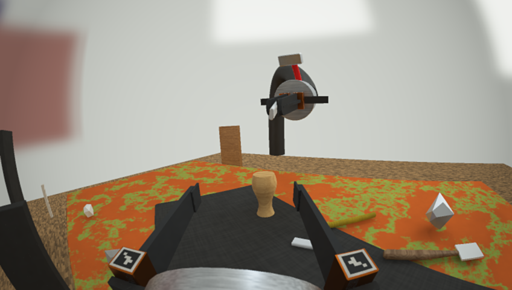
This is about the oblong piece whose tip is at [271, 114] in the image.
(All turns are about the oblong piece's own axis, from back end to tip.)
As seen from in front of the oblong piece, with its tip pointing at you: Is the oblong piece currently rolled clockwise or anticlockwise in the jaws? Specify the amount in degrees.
13° clockwise
